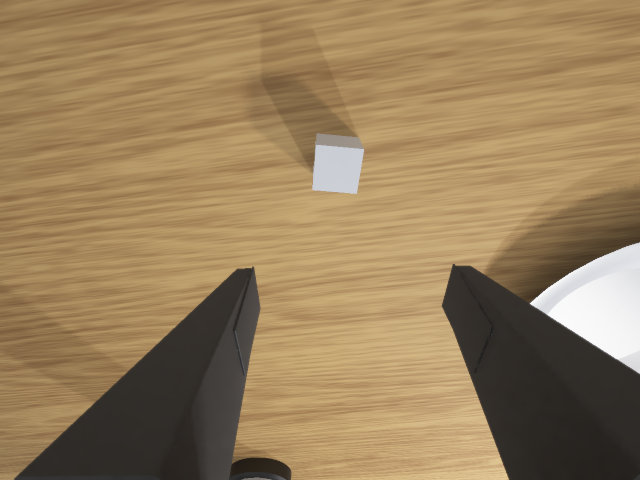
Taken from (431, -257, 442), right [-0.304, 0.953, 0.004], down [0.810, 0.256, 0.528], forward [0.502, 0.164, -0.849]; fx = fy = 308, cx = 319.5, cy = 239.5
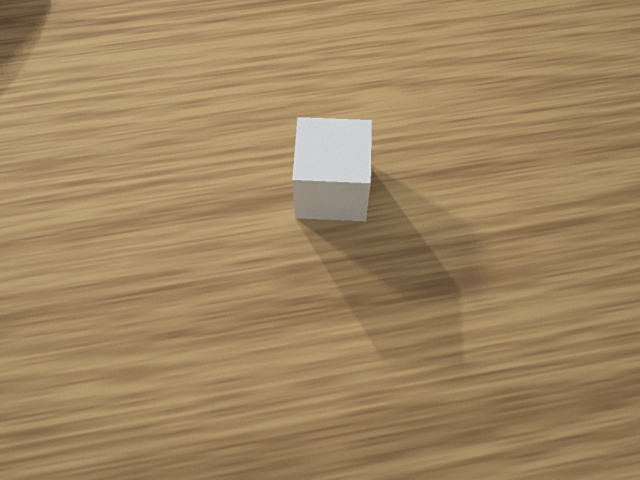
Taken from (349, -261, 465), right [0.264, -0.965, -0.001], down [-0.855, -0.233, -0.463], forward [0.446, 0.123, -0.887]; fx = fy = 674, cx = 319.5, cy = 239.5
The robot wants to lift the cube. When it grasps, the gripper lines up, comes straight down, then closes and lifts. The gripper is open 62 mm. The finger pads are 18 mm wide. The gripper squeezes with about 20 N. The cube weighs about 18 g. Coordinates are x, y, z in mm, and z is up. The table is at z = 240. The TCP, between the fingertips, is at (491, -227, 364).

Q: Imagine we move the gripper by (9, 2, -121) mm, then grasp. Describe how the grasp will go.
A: It's held firmly, and lifts cleanly.

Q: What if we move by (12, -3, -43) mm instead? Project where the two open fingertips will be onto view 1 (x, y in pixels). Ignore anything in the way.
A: (262, 244) and (395, 242)

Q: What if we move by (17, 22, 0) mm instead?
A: (308, 335) and (477, 333)

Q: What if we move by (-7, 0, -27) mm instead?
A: (272, 229) and (432, 227)

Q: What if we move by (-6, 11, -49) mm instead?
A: (301, 213) and (436, 211)
